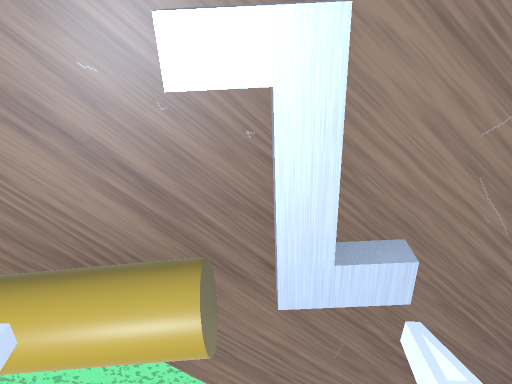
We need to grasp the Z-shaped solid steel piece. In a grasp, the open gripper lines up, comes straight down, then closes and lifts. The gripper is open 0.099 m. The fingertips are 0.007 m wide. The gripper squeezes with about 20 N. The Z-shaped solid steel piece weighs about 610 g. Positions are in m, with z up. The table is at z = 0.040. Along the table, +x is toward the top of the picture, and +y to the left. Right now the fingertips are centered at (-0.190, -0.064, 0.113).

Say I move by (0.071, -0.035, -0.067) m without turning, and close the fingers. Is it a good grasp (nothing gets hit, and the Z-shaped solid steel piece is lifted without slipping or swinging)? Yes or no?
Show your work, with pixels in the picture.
Open fingertips: (170, 10) and (473, 13)
Their height above the table: 0.006 m
Way in: a finger hits the Z-shaped solid steel piece at (153, 24).
Answer: No

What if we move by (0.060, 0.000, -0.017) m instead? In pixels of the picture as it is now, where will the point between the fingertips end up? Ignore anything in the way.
(201, 77)

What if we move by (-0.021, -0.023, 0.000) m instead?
(296, 383)

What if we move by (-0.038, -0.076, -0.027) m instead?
(428, 344)

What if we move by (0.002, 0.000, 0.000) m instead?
(209, 326)

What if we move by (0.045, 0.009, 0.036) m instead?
(80, 303)
